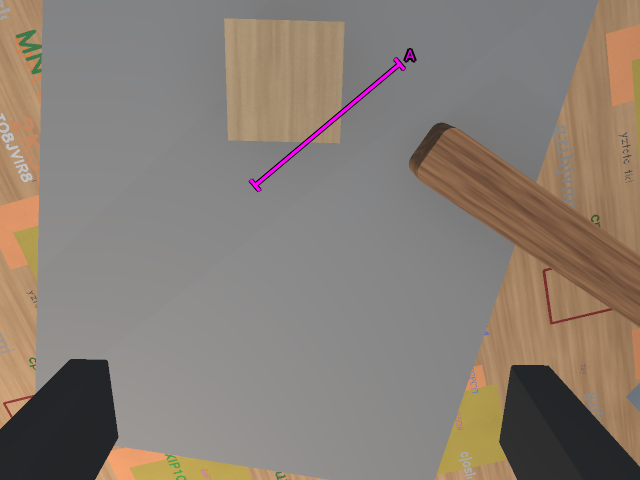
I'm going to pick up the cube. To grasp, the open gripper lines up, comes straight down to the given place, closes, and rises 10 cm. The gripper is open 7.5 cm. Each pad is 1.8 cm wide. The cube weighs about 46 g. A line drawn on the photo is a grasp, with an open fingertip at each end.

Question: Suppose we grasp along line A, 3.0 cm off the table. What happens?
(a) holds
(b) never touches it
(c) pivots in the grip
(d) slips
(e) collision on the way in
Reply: d

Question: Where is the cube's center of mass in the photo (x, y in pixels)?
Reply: (287, 81)
